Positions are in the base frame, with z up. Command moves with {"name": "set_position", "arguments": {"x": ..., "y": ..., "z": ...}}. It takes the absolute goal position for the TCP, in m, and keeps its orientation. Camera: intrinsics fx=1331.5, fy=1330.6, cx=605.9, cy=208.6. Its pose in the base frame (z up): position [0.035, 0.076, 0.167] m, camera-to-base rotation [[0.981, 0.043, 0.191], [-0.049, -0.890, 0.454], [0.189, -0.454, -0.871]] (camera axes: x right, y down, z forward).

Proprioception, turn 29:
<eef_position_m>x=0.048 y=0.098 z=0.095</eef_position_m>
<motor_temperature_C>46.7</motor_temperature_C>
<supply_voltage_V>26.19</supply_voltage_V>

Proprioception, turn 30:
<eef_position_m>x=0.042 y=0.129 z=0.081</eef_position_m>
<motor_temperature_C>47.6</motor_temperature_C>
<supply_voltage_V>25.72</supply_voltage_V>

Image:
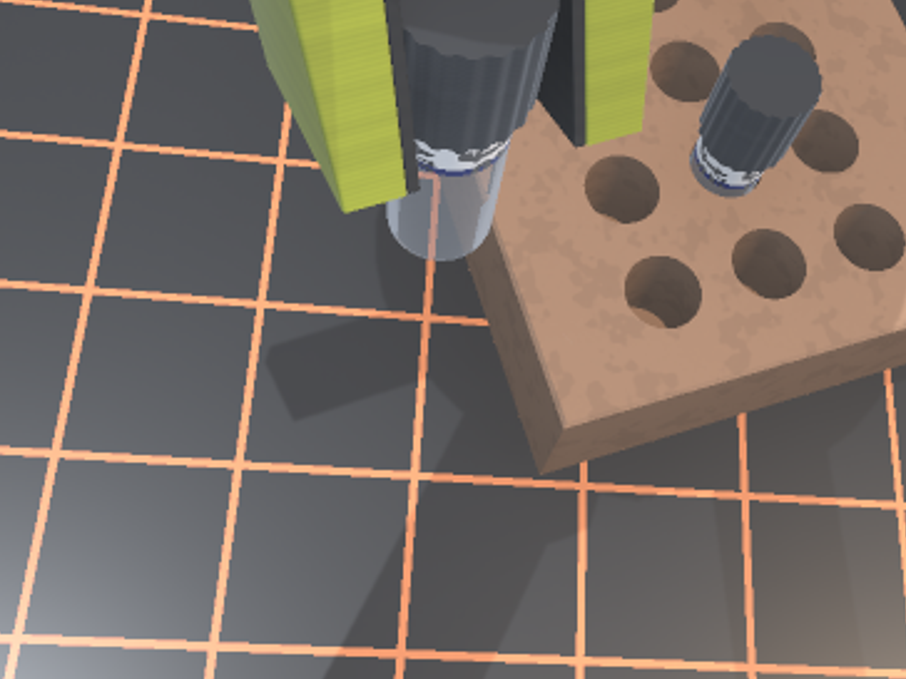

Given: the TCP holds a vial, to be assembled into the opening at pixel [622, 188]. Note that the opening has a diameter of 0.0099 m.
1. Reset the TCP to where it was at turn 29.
{"name": "set_position", "arguments": {"x": 0.048, "y": 0.098, "z": 0.095}}
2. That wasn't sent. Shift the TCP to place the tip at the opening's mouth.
{"name": "set_position", "arguments": {"x": 0.068, "y": 0.154, "z": 0.042}}
